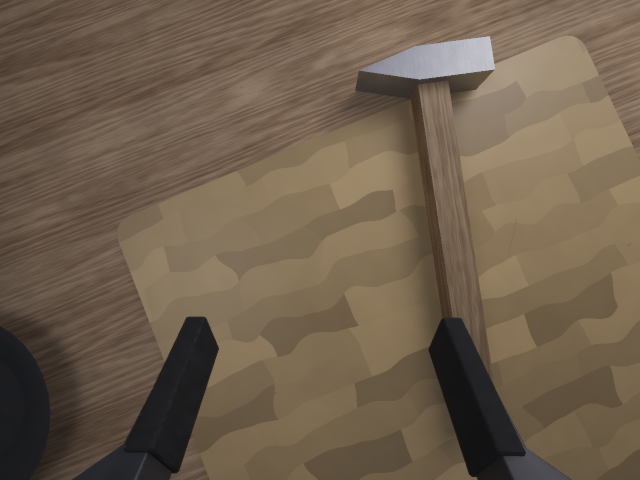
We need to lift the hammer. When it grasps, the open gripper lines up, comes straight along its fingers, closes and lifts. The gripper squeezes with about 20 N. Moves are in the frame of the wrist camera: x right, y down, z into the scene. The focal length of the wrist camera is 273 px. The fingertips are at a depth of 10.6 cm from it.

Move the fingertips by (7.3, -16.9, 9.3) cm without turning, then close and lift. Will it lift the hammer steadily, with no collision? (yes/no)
no
